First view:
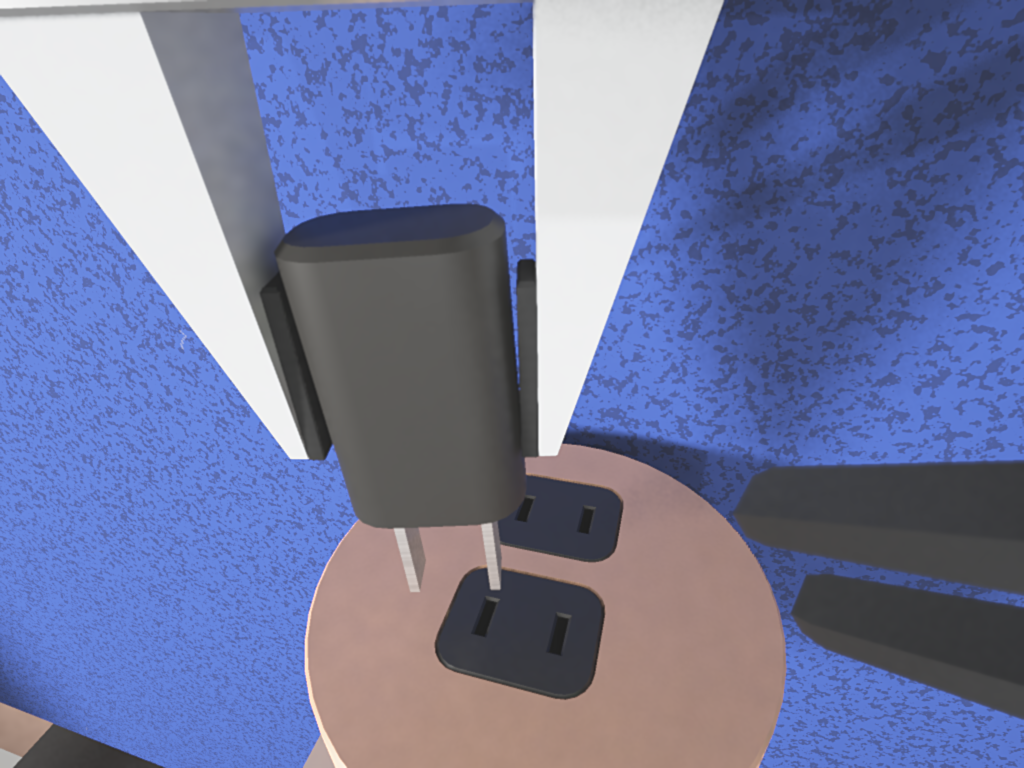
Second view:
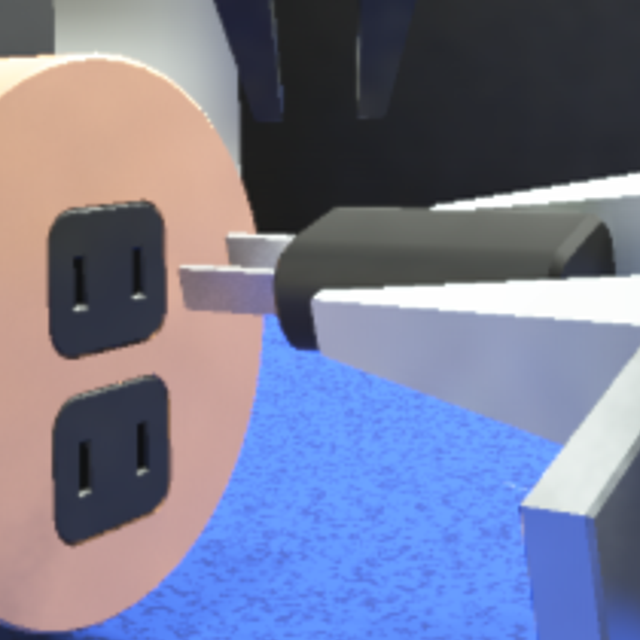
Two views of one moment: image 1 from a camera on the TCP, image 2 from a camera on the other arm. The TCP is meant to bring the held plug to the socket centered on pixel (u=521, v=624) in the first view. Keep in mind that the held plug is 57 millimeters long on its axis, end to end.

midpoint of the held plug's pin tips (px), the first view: (457, 575)
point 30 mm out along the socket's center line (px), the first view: (516, 492)
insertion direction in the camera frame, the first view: [0.03, 0.84, 0.54]
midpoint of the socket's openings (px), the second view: (110, 277)
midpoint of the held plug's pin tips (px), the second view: (206, 270)
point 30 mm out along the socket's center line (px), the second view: (285, 288)
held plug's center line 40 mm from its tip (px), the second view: (460, 284)
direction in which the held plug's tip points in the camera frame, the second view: [-0.86, 0.01, 0.51]
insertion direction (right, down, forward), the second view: [-0.83, 0.01, 0.55]
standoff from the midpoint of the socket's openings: 9 mm
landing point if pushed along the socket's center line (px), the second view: (156, 267)
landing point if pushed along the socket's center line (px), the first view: (462, 611)

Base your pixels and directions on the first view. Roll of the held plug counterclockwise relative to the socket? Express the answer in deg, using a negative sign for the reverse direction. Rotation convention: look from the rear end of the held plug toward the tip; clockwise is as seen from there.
15

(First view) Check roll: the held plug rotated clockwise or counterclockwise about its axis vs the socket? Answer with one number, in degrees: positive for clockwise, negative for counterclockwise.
-15

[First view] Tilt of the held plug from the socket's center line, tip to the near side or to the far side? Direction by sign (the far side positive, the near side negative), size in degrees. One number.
-1

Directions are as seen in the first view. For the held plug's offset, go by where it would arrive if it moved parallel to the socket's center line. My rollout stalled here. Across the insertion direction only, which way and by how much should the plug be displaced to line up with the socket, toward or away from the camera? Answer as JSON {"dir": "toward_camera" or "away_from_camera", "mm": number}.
{"dir": "toward_camera", "mm": 4}

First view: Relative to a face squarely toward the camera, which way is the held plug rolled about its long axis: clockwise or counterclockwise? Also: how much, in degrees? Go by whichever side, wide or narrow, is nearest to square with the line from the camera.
clockwise, 15 degrees

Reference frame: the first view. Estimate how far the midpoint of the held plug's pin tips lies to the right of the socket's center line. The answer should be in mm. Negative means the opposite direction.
-10

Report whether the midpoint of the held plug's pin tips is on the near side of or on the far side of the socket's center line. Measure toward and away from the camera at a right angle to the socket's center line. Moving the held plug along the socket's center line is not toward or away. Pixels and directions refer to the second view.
far side
